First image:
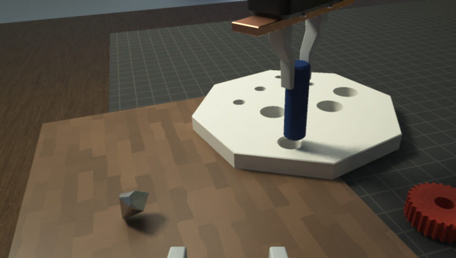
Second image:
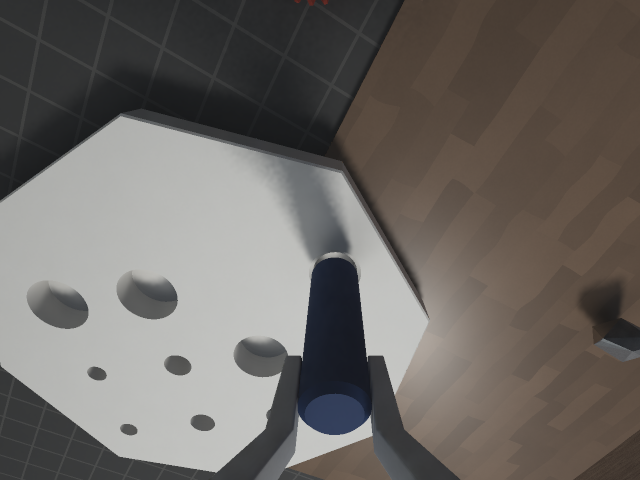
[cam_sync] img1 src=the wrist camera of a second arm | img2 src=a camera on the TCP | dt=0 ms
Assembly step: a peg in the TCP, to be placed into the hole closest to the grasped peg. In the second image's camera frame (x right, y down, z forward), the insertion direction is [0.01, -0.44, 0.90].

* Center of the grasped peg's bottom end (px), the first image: (294, 136)
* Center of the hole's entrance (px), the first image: (290, 142)
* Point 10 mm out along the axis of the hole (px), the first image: (290, 132)
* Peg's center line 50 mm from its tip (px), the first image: (297, 82)
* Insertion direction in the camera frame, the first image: [0.04, 0.87, 0.49]
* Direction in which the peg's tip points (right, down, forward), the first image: [0.04, 0.87, 0.50]
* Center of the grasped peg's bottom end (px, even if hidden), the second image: (334, 275)
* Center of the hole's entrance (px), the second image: (335, 273)
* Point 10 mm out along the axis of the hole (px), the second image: (334, 286)
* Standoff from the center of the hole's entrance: 0.0078 m
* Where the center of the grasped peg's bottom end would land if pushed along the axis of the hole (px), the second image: (334, 265)
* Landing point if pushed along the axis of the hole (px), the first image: (294, 143)
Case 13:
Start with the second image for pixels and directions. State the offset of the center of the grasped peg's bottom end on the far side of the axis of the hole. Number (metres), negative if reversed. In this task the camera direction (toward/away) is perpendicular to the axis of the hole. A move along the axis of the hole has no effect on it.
-0.0040
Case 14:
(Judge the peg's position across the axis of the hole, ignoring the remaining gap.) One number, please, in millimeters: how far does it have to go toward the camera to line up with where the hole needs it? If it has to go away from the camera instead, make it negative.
-4.0 mm
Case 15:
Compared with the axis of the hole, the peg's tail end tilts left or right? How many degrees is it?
0°
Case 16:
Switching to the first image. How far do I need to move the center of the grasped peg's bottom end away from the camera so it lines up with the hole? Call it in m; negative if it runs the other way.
0.0022
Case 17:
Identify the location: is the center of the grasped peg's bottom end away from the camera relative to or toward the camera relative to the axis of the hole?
Toward
